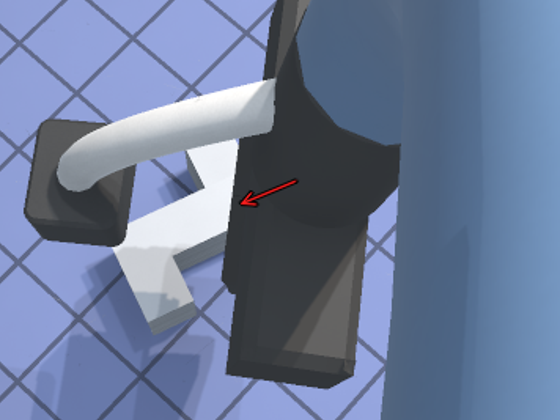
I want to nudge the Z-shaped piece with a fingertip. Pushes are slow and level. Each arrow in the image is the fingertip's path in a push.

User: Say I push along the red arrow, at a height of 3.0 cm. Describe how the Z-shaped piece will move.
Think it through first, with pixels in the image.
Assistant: The push goes from (295, 181) to (242, 203).
In the image, it goes mostly left.
The center of mass is at (190, 231). Projected to the push's height, it's at (189, 224).
The push's line passes through the center of mass.
Pushing left, through the center of mass, slides it with almost no turn.
Answer: It slides along with almost no turn.
